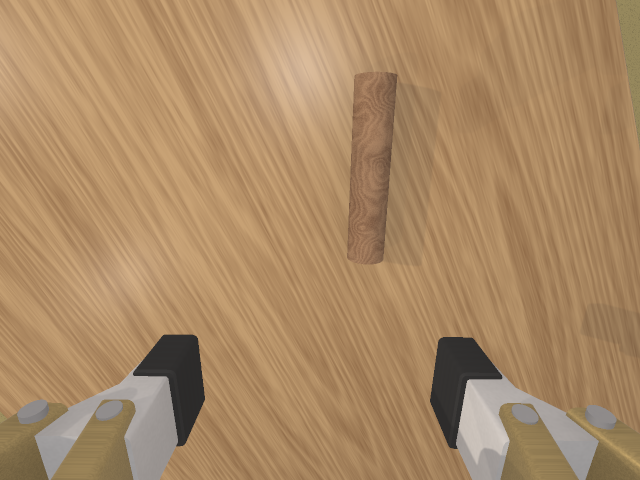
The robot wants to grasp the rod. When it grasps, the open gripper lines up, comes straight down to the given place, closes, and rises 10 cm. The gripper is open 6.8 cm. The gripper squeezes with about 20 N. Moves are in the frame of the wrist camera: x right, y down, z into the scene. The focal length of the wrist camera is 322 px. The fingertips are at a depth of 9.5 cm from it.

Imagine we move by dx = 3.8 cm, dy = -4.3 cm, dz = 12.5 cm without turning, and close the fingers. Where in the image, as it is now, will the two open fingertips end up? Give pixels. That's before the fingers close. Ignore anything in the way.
[324, 232] and [424, 233]

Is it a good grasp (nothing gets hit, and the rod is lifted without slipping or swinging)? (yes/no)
yes
